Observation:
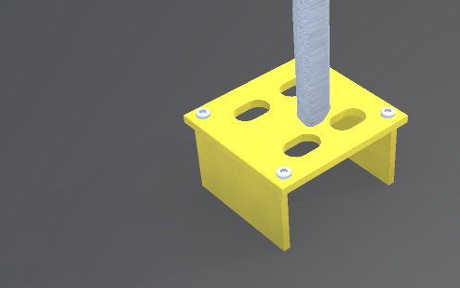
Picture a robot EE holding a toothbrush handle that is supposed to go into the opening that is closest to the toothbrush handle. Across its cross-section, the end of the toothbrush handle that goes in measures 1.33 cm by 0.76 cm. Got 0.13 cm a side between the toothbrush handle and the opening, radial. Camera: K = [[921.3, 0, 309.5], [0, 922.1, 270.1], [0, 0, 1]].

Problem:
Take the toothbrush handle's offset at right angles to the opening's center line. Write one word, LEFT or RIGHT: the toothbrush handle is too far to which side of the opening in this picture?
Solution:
RIGHT
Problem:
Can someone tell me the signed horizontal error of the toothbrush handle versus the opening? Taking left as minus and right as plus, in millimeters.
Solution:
+4.8 mm
